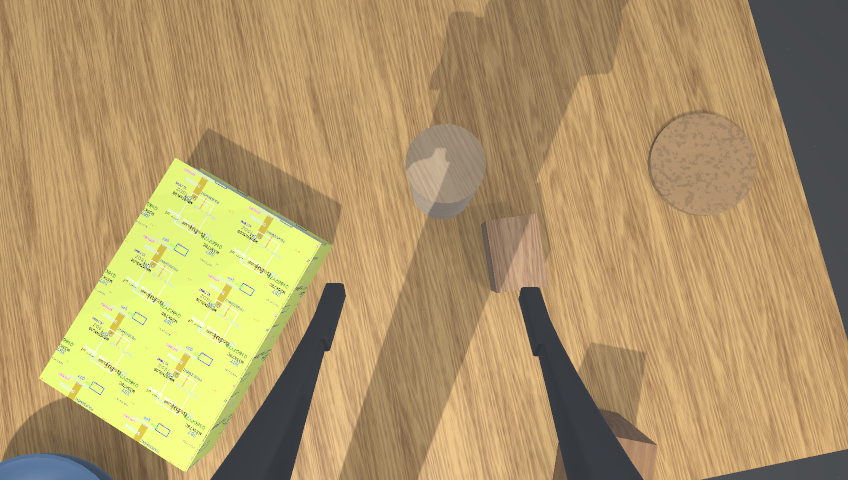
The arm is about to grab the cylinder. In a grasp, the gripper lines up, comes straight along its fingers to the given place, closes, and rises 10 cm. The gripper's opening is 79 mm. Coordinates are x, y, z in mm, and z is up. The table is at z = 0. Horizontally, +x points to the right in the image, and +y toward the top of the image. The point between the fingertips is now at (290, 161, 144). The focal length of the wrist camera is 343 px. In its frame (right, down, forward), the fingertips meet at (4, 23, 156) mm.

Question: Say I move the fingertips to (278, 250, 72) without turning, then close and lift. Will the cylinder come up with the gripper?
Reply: No
